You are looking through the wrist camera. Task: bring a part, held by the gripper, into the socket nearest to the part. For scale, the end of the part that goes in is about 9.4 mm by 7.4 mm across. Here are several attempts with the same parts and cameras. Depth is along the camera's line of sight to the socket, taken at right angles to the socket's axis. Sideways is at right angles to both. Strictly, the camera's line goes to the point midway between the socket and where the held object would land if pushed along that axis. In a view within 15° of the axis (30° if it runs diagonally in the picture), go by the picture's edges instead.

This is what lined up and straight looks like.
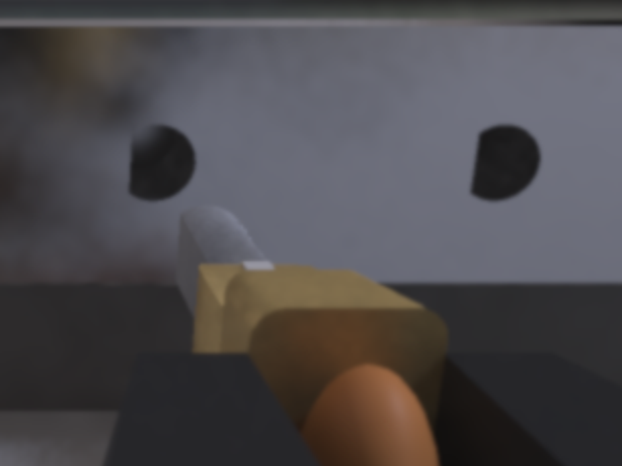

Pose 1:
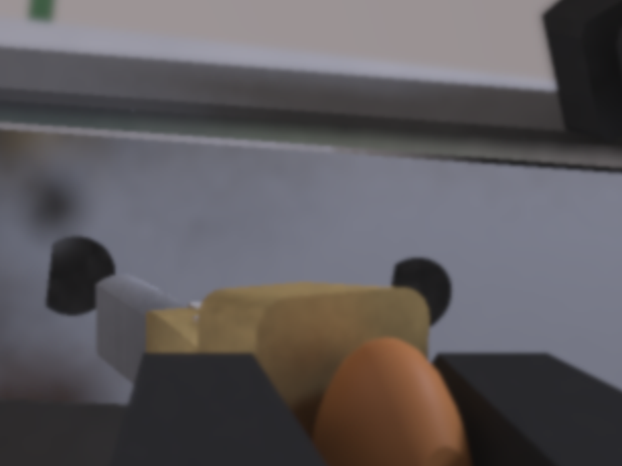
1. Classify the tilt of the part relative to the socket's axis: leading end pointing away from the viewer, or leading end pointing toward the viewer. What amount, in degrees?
Away, 1.6°
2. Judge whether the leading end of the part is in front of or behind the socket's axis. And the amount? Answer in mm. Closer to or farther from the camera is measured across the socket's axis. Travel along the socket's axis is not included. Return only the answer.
In front, 2 mm
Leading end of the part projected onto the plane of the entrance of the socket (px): (79, 253)
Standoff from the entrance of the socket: 21 mm
